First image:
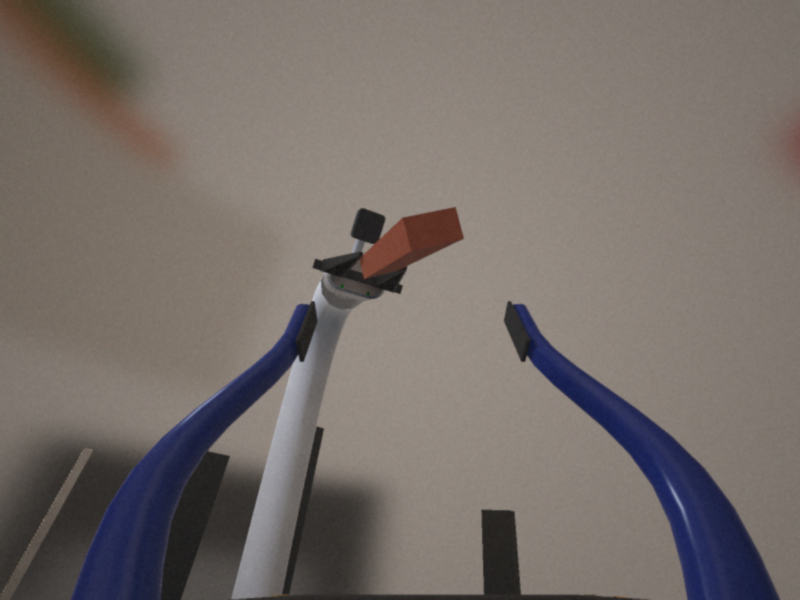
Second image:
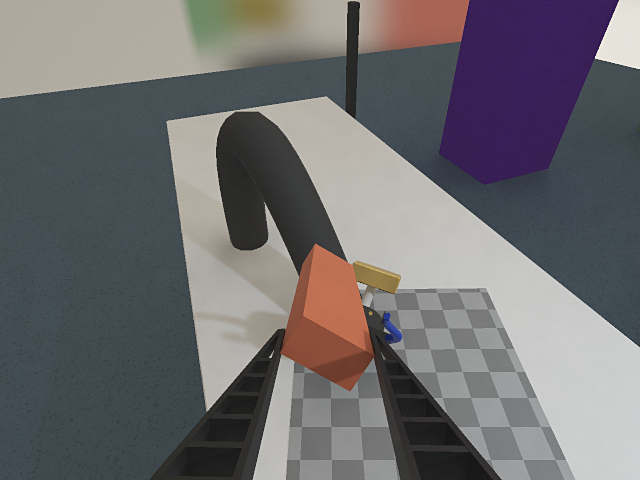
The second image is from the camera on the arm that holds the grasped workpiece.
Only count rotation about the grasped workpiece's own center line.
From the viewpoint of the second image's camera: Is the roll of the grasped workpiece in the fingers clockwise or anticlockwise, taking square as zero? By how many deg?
30.5° clockwise

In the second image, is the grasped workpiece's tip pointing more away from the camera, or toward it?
away

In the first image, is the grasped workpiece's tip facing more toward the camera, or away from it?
toward
